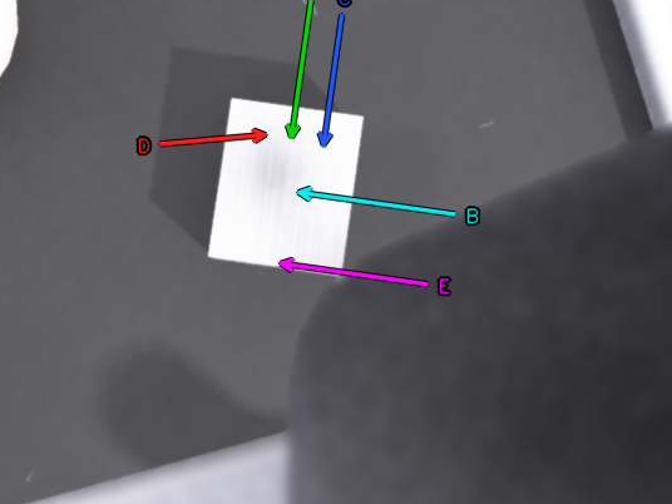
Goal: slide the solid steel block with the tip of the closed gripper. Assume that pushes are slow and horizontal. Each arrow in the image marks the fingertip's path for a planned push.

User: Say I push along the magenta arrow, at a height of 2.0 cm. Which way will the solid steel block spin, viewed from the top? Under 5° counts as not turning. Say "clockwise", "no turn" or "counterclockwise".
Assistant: clockwise
